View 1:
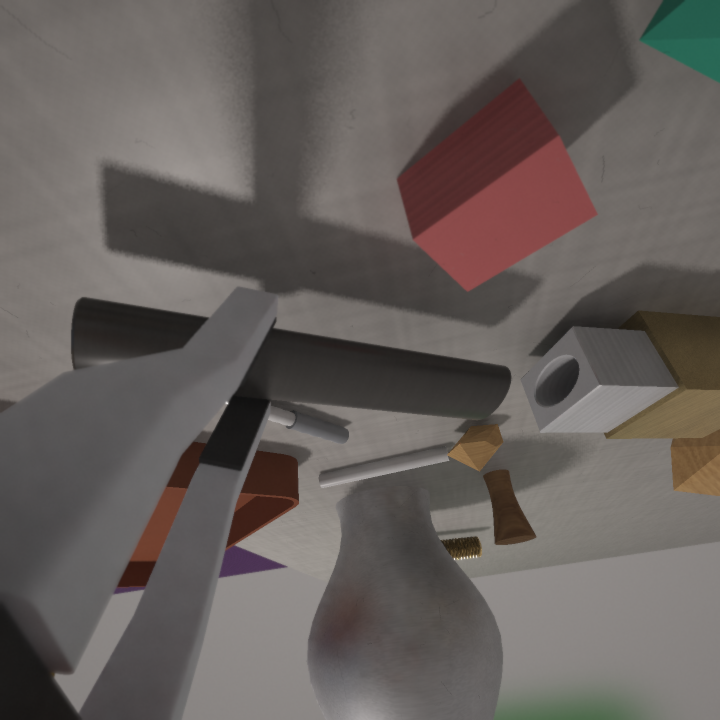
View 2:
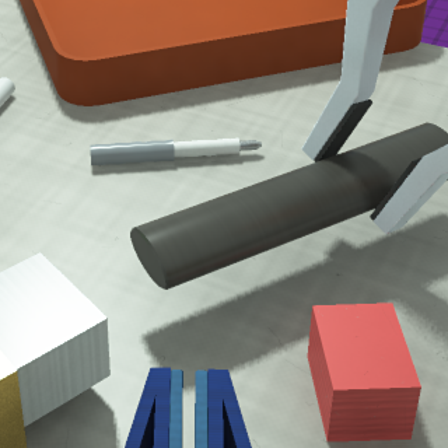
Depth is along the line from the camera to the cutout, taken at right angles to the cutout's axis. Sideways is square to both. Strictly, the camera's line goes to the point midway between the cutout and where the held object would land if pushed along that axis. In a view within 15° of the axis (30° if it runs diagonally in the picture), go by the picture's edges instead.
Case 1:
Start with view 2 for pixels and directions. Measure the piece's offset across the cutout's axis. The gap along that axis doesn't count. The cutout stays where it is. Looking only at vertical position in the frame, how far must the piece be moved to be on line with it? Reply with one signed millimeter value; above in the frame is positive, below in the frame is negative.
-3.5 mm

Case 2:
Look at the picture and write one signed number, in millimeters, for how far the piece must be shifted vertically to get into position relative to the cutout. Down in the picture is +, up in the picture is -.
+3.5 mm

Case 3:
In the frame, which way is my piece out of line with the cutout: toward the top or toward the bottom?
top

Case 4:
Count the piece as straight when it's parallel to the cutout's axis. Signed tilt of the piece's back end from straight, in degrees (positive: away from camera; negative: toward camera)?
-6°

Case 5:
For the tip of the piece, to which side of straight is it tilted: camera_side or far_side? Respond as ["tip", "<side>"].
["tip", "far_side"]

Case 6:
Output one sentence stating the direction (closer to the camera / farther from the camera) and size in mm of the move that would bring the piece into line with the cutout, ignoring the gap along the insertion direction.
Move it 3.5 mm farther from the camera.

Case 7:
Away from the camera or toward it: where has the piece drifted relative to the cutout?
Toward it

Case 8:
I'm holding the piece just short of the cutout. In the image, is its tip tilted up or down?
Up

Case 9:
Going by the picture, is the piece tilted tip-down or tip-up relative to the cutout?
tip-up

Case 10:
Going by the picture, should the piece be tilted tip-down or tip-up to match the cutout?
tip-down
